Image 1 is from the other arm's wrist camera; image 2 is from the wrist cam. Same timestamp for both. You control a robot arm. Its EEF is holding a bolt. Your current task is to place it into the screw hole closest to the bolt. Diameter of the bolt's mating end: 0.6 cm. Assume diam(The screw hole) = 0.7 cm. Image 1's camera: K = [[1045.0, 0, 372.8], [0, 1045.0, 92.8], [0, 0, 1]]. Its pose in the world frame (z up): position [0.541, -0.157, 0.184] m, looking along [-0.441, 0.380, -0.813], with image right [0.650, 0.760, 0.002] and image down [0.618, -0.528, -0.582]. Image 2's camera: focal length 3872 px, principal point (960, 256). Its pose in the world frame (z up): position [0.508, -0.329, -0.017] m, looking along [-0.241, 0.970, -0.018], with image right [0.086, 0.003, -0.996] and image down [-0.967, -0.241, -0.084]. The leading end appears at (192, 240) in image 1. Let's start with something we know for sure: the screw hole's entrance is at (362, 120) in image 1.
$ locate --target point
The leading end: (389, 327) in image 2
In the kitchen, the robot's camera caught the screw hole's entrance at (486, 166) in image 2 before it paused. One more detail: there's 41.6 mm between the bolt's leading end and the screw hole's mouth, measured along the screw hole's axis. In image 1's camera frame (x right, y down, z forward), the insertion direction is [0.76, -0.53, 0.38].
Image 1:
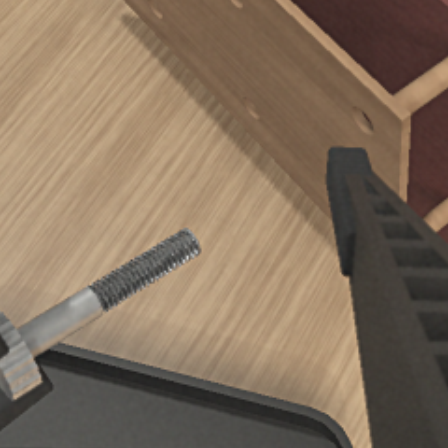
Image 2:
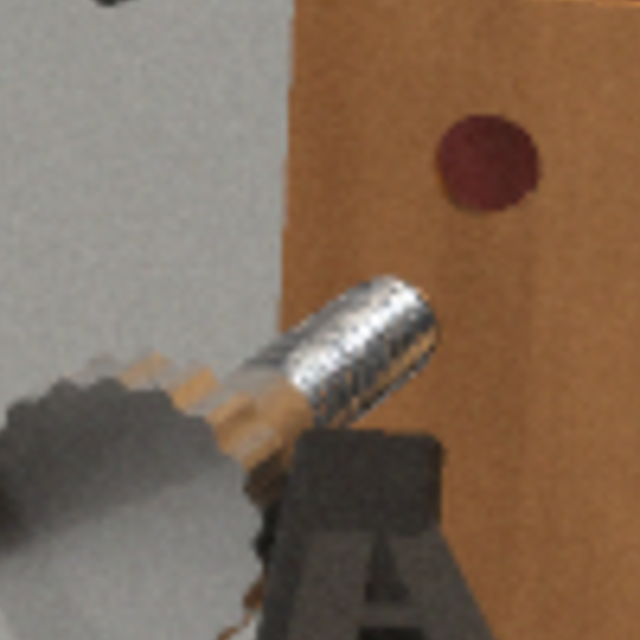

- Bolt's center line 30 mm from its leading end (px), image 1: (47, 329)
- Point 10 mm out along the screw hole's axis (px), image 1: (324, 148)
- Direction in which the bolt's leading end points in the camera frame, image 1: [0.74, -0.43, 0.52]
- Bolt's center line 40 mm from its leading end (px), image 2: (114, 528)
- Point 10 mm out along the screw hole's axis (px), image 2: (467, 201)
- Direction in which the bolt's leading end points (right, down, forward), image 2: [0.17, -0.21, 0.96]
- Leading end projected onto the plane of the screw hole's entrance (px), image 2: (481, 163)
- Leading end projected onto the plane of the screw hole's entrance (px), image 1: (363, 120)
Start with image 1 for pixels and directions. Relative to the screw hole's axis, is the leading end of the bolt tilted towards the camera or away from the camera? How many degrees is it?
Away, 9.0 degrees
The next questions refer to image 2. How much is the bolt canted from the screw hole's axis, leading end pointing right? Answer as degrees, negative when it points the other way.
9.5
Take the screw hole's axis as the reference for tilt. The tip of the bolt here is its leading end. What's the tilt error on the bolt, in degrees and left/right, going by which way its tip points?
9.5° right
